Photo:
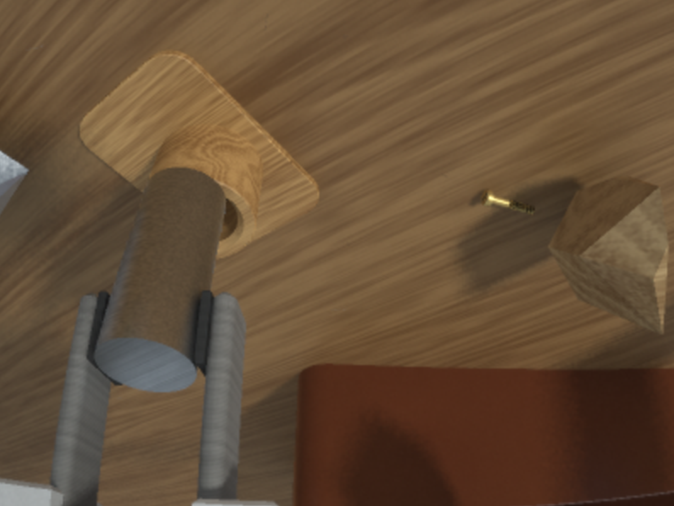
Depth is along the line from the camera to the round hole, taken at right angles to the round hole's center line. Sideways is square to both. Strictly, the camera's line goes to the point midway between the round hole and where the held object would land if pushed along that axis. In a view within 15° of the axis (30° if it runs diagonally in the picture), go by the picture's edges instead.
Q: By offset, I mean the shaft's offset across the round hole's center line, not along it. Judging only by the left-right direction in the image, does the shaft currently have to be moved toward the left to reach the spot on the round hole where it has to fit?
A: No
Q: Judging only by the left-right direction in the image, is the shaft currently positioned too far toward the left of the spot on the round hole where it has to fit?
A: Yes
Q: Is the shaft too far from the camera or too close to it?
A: Too close to the camera, by 17.4 mm.
